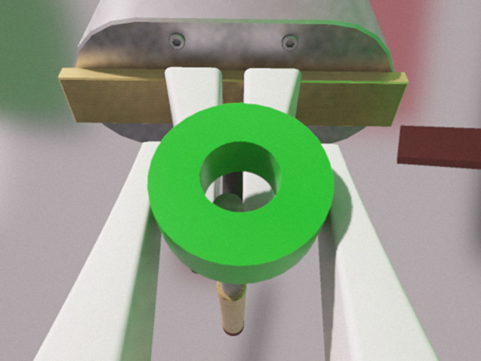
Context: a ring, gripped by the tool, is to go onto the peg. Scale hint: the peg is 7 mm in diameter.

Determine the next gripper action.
It's lined up and straight, so guide it straight on.
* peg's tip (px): (227, 207)
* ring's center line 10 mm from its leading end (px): (240, 179)
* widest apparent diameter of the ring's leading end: 164 px
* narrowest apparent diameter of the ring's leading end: 147 px
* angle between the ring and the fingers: 90.0 degrees
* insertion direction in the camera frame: [-0.01, 0.49, 0.87]
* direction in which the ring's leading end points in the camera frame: [-0.01, 0.49, 0.87]
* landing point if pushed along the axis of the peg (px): (240, 205)
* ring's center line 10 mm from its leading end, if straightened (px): (240, 179)
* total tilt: 0.0 degrees
